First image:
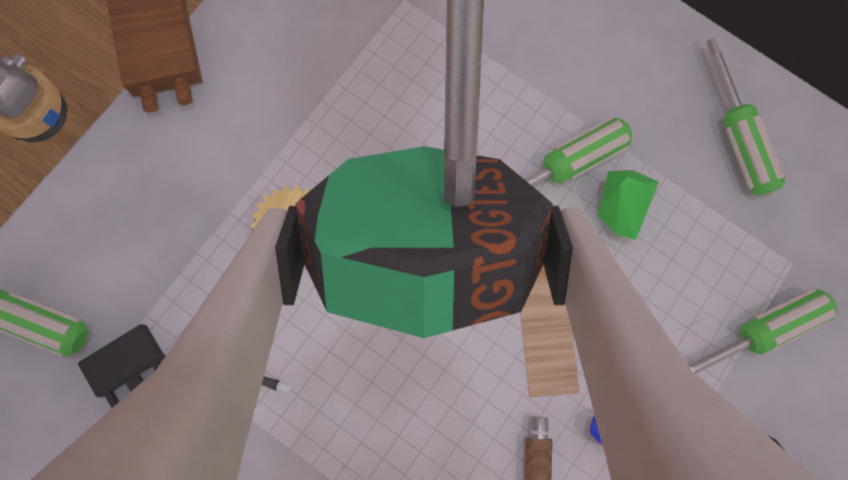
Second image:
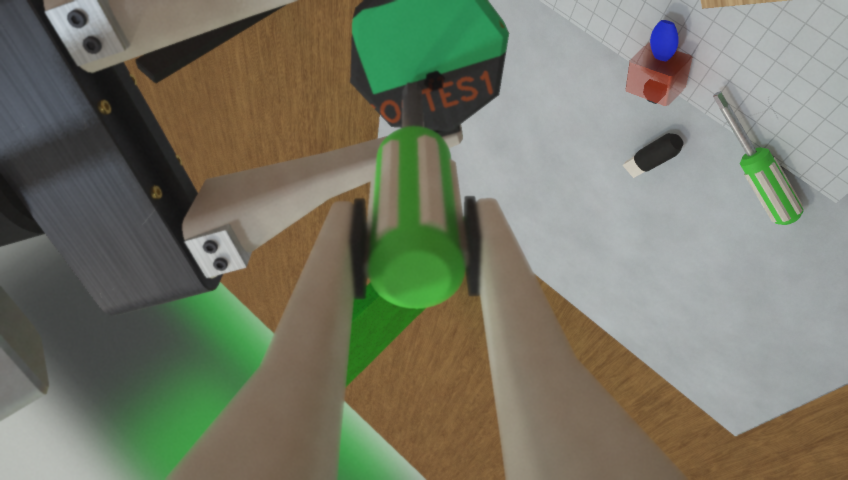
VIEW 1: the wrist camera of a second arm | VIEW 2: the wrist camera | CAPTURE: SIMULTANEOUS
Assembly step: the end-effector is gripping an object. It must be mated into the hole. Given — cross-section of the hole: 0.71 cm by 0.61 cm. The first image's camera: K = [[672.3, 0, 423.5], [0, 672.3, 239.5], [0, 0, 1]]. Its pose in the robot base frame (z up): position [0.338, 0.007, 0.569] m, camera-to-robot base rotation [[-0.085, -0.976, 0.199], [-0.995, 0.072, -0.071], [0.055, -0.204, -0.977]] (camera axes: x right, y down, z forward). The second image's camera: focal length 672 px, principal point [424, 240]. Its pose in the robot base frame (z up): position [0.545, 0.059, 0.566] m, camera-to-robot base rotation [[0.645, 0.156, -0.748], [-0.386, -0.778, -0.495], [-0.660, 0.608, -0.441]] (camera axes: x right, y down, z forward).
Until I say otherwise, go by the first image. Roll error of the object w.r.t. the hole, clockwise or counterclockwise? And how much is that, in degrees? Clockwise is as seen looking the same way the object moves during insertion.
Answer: 16° clockwise
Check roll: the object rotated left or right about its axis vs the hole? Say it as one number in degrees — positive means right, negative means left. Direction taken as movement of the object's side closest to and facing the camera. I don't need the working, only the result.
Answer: -16
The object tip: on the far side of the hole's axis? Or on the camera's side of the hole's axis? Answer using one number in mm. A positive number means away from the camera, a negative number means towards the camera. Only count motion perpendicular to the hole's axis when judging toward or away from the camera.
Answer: -8
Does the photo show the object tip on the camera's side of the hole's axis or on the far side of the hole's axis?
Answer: Camera's side
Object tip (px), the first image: [459, 200]
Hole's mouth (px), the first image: [458, 194]
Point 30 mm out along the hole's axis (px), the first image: [462, 50]
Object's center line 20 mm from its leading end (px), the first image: [462, 103]
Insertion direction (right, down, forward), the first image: [0.00, 0.85, 0.53]
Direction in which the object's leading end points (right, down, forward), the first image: [0.00, 0.85, 0.53]
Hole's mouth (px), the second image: [434, 81]
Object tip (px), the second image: [412, 90]
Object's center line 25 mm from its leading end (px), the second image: [413, 120]
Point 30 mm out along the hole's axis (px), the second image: [438, 117]
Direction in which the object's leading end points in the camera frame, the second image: [-0.02, -0.55, 0.83]
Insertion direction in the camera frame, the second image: [-0.02, -0.55, 0.83]
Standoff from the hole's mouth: 3 mm
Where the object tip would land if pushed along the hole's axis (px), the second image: [412, 87]
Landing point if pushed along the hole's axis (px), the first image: [458, 212]
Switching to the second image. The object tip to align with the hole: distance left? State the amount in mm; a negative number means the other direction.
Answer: -8
